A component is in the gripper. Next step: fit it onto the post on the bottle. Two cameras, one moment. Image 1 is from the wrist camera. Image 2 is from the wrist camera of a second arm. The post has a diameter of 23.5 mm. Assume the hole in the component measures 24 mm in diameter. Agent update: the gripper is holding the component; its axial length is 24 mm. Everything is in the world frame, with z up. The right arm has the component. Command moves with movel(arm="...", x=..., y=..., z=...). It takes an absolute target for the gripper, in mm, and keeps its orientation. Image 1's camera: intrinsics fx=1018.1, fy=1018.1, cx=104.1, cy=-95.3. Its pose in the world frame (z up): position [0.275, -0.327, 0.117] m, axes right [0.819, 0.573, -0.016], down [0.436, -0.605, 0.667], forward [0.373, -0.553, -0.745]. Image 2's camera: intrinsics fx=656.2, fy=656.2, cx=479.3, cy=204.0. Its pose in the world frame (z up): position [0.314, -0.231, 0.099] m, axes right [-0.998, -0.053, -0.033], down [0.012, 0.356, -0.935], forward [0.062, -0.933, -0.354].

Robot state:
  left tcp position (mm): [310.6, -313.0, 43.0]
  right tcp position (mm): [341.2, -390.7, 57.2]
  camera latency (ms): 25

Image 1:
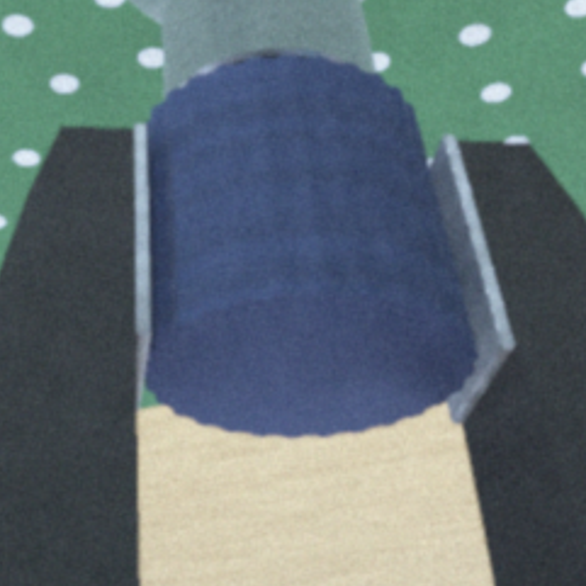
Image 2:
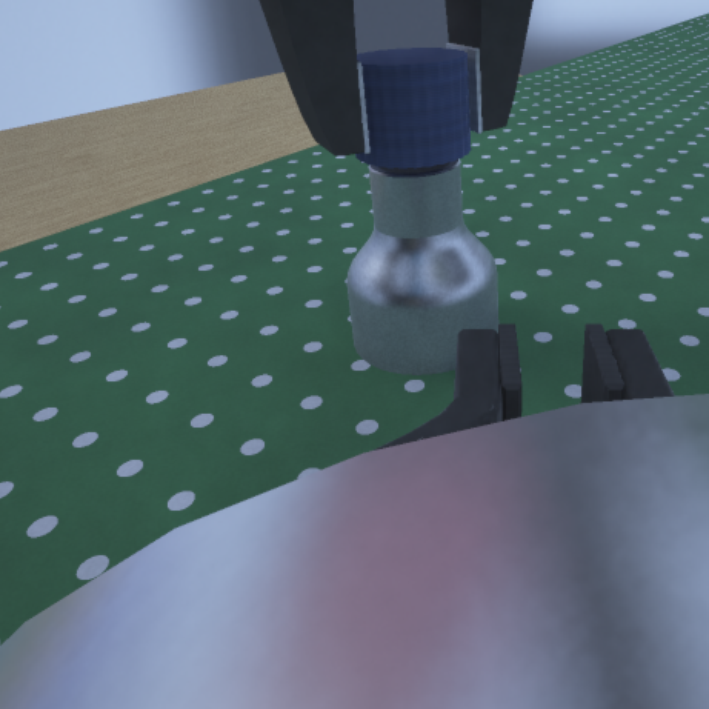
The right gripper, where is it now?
[341.2, -390.7, 57.2]

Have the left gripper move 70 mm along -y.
movel(arm="left", x=310.6, y=-383.0, z=43.0)

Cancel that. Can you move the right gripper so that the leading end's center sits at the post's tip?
movel(arm="right", x=341.2, y=-390.7, z=54.4)
